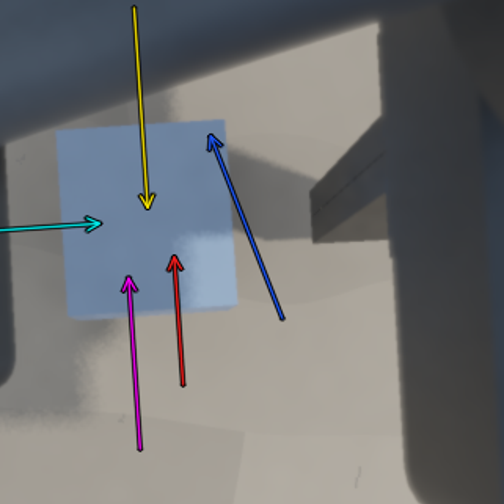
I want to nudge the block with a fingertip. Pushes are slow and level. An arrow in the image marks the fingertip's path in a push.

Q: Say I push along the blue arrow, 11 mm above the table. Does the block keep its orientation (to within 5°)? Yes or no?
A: No
